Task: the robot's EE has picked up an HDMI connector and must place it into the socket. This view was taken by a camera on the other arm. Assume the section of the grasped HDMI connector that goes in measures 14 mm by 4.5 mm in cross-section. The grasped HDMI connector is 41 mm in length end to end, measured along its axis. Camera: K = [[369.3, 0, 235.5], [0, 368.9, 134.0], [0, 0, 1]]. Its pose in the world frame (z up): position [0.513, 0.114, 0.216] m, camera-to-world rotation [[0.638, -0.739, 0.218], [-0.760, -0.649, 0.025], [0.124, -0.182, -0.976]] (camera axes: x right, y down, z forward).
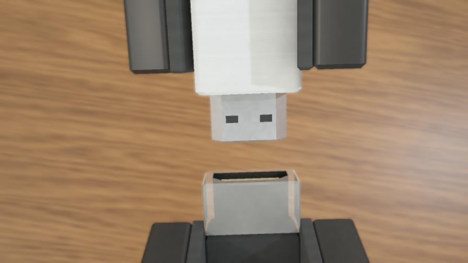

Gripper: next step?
It's lined up and straight, so guide it straight in.
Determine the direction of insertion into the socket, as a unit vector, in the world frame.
[-0.66, -0.66, -0.37]
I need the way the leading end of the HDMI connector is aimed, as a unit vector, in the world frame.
[-0.66, -0.66, -0.37]
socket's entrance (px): x=250, y=175
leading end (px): x=249, y=139
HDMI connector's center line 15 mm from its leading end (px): x=246, y=58
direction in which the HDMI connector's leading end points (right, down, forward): [0.03, 0.98, 0.20]
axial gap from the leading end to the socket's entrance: 7.2 mm
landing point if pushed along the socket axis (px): x=250, y=175
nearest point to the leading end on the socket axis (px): x=249, y=139
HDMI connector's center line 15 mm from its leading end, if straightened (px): x=246, y=58
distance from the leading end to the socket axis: 0.1 mm
